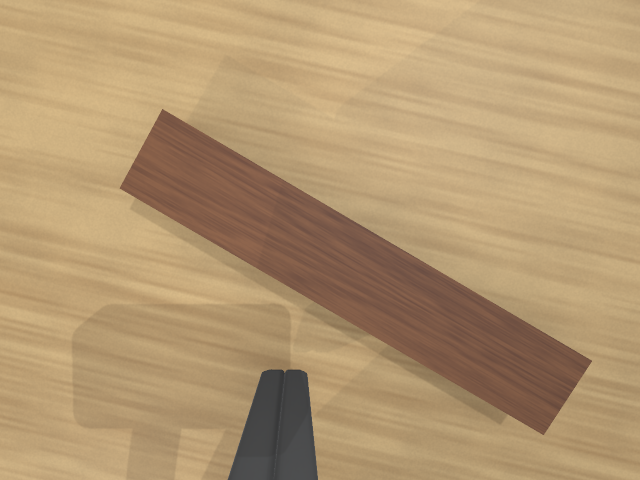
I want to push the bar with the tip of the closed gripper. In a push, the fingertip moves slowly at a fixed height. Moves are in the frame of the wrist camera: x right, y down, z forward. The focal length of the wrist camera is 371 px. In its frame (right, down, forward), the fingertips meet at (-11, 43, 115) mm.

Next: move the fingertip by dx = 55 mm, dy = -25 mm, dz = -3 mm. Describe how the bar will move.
It slides, and turns counterclockwise by about 20° (seen from above).

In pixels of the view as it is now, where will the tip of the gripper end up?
(466, 299)

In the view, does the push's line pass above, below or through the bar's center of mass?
Below it

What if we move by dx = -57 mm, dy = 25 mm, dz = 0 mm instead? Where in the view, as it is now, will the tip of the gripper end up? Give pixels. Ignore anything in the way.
(103, 459)
